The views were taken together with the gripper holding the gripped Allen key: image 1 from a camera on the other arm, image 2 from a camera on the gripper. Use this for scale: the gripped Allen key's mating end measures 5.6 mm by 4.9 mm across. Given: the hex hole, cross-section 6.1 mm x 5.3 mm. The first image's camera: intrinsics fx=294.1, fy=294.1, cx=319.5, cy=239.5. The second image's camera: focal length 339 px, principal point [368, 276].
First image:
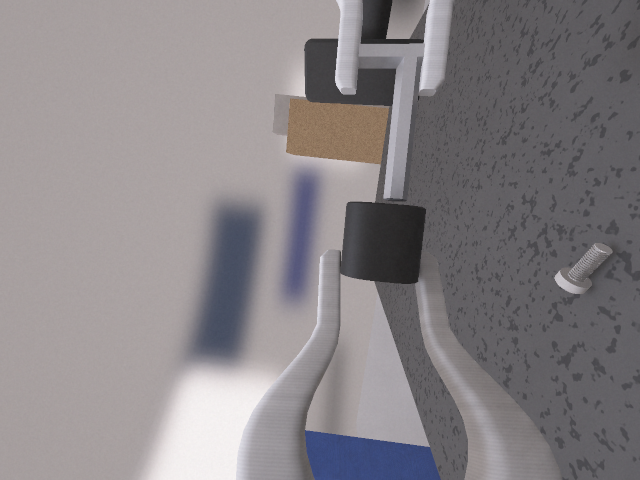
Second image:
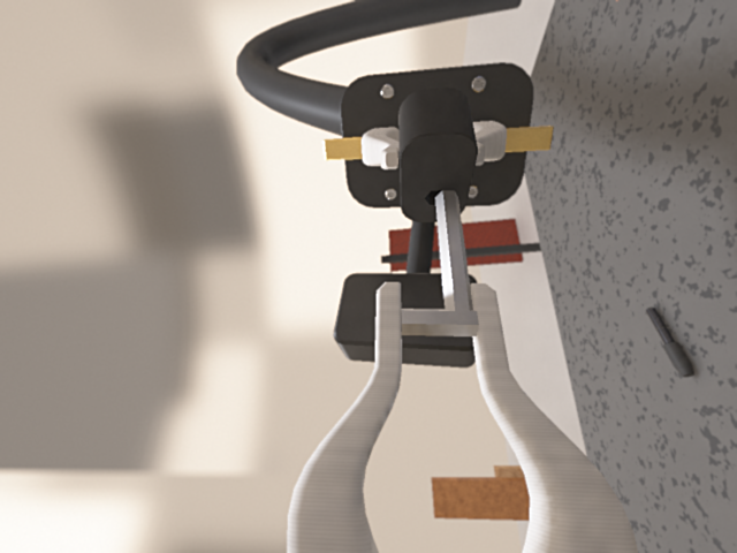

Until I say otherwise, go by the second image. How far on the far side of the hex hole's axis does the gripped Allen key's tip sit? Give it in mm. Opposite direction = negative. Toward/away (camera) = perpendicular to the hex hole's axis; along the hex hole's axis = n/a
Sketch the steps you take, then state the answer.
The second image: leading end at [446, 196], hex hole at [436, 197]
The first image: leading end at [395, 200], hex hole at [385, 206]
Let g be the gap along the axis, d the offset away from the second image's camera, and s the offset to the right in the second image
s ≈ 2.5 mm
In the second image it looks 0.1 mm out along the axis: 0.73 g + 0.68 d - 0.01 s = 0.1
In the first image it looks 1.5 mm out along the axis: 1.0 g + 0.06 d - 0.02 s = 1.5
Solving: g = 1.6 mm, d = -1.6 mm
=> -1.6
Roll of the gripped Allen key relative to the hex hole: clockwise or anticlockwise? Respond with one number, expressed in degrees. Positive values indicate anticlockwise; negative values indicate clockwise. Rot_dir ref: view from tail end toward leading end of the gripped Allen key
-4
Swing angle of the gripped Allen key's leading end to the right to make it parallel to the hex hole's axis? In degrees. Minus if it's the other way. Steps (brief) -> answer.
Leading end at [446, 196]
30 mm back along its center line: [458, 307]
If it were straight, that would be at [458, 307]
The difference has a component of 0.0 px to the left
At about 5.09 px/mm, that's 0.0 / 5.09 = 0.0 mm
Its tail end leans asin(0.0 / 30) = 0° that way
=> 0
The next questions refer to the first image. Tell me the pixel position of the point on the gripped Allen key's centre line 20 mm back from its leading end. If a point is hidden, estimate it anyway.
[403, 115]
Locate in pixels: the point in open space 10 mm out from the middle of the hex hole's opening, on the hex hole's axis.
[390, 163]
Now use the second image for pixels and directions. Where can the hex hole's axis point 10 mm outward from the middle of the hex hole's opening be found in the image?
[439, 228]
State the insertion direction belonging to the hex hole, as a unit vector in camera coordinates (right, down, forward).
[0.03, -0.86, 0.50]
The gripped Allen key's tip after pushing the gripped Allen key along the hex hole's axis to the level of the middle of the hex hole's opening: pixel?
[446, 191]
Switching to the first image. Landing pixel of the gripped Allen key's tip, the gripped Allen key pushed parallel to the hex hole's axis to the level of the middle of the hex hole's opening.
[394, 207]
